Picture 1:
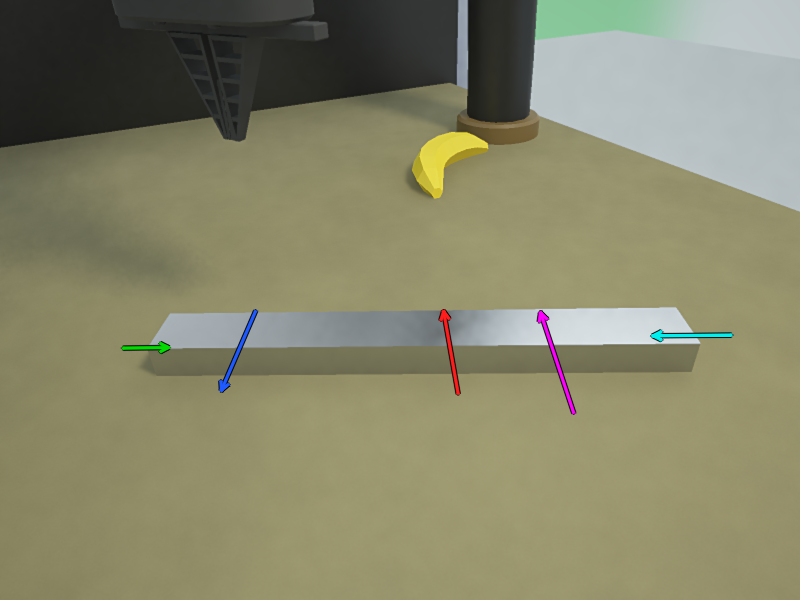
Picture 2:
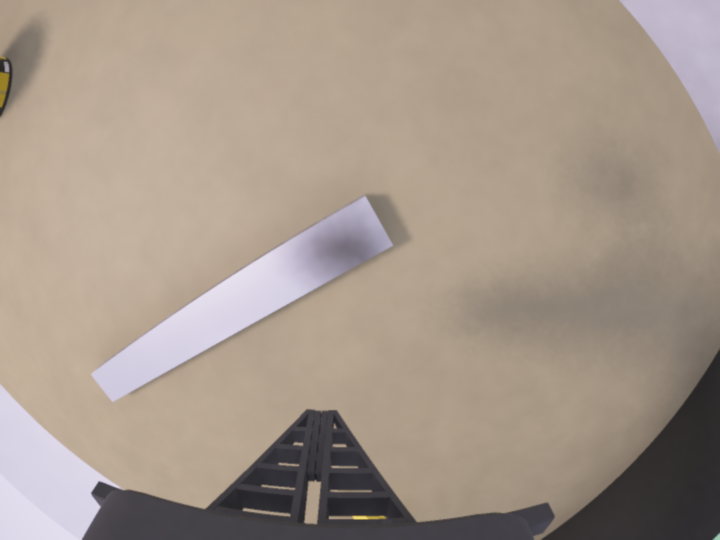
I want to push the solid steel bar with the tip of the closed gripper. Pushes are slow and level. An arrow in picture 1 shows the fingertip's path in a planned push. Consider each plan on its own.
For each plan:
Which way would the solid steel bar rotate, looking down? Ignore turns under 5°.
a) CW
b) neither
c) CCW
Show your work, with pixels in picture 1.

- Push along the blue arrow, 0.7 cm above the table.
Center of mass: [418, 341]
Path: [255, 311] to [221, 390]
Looking along the push, its line passes 9.5 cm right of the center of mass.
Pushing on the right turns it counterclockwise.
Answer: c

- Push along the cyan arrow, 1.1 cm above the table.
Center of mass: [418, 341]
Path: [731, 335] to [653, 335]
The line of the push goes through the center of mass.
That leaves almost no lever to turn it.
Answer: b
